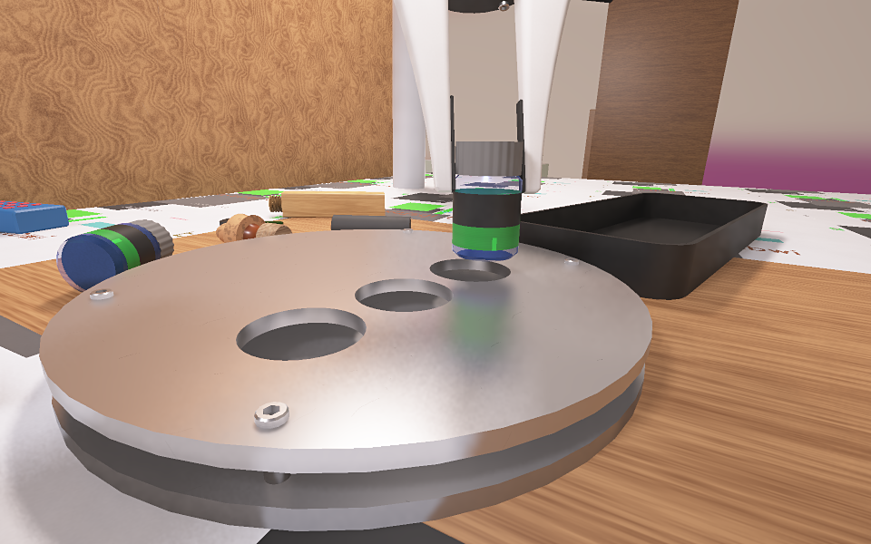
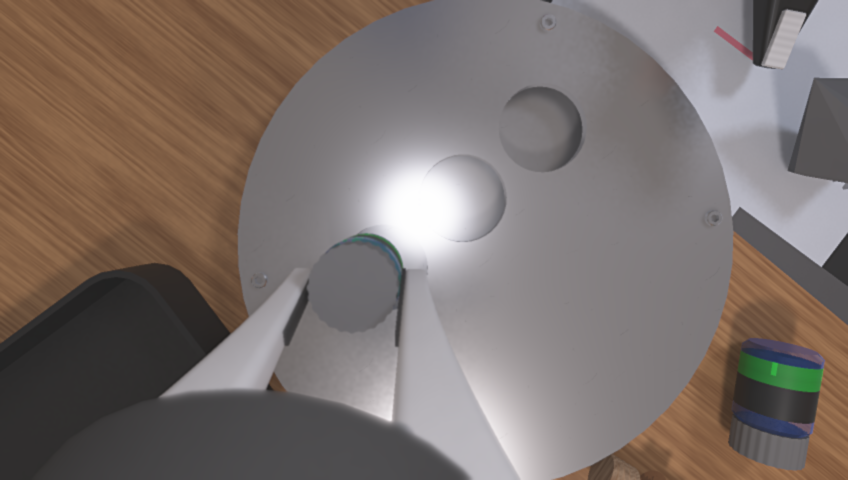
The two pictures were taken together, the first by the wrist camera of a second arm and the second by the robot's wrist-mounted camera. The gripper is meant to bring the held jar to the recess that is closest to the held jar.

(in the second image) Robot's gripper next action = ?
Move the held jar 5.7 mm to the right. Then slide it straight in.
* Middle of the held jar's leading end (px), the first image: (484, 254)
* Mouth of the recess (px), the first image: (469, 269)
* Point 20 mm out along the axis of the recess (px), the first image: (472, 220)
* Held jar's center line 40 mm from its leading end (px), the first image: (488, 152)
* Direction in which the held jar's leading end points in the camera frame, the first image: [-0.01, 0.96, 0.28]
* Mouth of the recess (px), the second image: (384, 267)
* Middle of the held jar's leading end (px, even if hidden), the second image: (367, 268)
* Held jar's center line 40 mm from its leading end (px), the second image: (354, 286)
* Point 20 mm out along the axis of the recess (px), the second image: (380, 274)
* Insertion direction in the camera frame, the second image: [-0.01, -0.06, 1.00]
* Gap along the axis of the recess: 6.2 mm
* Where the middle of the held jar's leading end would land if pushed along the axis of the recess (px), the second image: (369, 267)
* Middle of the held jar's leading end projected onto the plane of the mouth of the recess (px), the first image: (483, 269)
